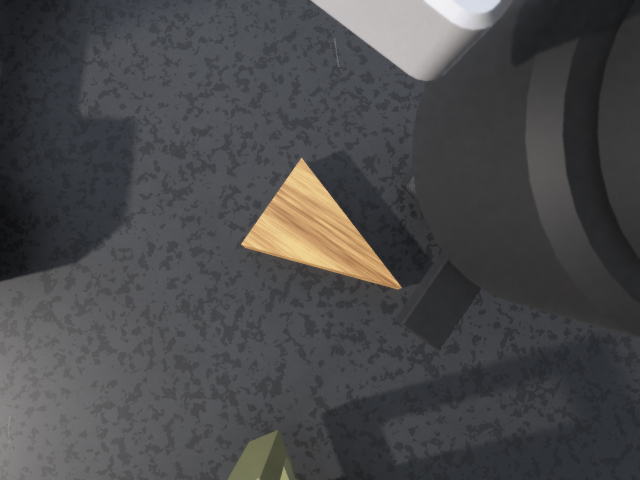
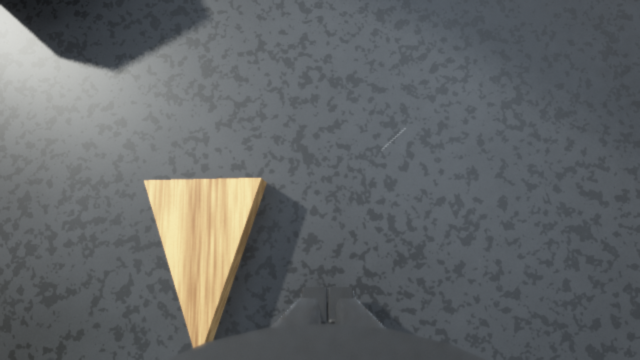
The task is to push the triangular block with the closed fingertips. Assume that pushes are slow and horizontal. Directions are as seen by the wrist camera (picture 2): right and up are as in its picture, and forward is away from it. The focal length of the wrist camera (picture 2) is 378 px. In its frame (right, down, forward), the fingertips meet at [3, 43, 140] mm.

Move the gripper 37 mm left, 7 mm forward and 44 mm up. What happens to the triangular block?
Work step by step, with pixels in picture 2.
The push goes from [327, 296] to [231, 177].
In picture 2, it goes mostly up.
The center of mass is at [206, 237].
The push's line passes right of the center of mass.
Pushing up, right of the center of mass, turns it counterclockwise.
Answer: It slides, and turns counterclockwise by about 35° (seen from above).

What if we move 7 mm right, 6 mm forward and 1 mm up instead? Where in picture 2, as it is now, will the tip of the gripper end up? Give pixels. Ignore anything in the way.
[346, 289]
